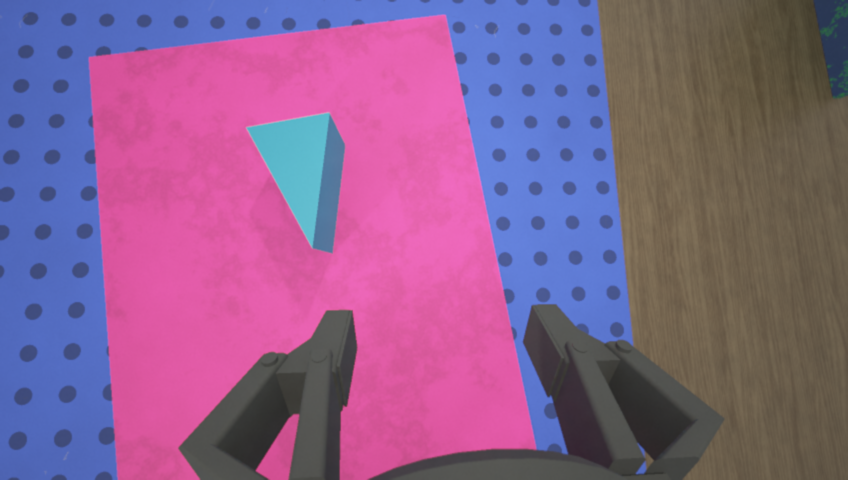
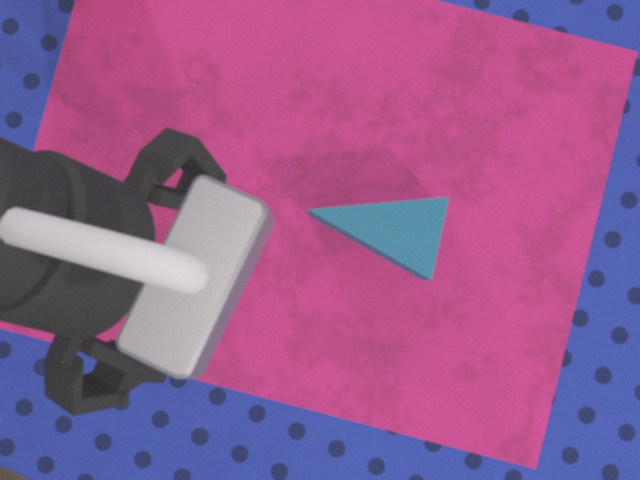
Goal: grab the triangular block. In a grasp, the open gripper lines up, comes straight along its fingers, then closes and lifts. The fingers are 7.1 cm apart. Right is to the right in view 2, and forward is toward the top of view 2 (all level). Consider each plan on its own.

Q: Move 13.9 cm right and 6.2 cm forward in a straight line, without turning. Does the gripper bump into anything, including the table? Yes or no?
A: No

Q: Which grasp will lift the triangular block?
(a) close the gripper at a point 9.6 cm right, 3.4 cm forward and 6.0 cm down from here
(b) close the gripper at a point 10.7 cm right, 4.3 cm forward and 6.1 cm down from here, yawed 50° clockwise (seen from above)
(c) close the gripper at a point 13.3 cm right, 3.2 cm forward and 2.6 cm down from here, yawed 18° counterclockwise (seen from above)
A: (a)

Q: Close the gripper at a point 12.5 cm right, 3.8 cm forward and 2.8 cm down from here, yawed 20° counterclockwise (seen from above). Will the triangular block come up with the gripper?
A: No

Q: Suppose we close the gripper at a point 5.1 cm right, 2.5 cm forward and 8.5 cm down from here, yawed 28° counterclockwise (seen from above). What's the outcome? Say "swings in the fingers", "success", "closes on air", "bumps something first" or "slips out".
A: bumps something first
